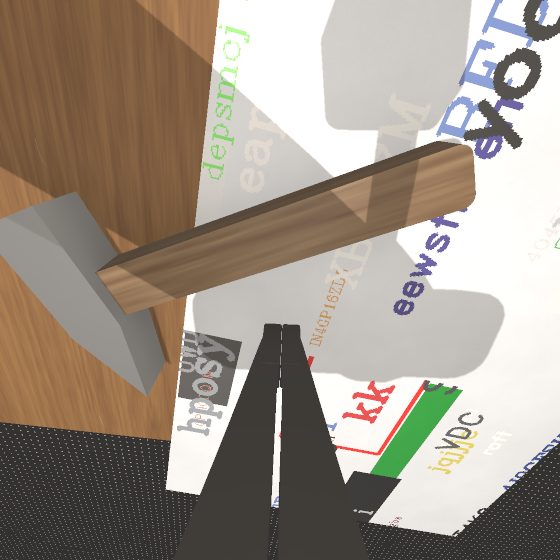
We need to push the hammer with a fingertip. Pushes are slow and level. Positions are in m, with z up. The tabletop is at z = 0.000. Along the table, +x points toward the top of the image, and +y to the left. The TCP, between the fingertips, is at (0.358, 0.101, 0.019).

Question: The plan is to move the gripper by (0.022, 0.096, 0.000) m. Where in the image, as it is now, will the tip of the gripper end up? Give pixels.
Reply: (106, 300)

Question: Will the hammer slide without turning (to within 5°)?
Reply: Yes

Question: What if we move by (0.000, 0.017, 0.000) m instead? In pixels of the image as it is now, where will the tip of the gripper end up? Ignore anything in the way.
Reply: (252, 334)

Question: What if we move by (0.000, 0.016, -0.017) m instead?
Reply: (257, 317)
